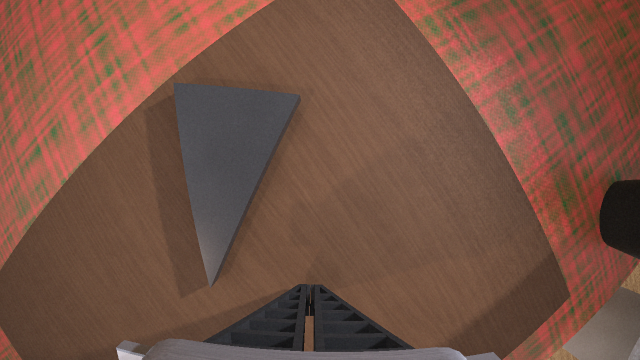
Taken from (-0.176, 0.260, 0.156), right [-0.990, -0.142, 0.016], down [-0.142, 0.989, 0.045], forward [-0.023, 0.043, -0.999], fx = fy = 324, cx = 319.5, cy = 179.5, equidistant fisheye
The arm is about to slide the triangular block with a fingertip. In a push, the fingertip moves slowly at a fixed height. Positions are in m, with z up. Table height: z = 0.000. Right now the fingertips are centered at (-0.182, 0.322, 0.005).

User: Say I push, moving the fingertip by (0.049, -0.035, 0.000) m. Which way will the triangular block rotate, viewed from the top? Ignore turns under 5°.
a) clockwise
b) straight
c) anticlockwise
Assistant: a

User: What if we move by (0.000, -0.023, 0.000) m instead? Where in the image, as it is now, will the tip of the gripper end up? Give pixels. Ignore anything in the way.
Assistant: (316, 247)
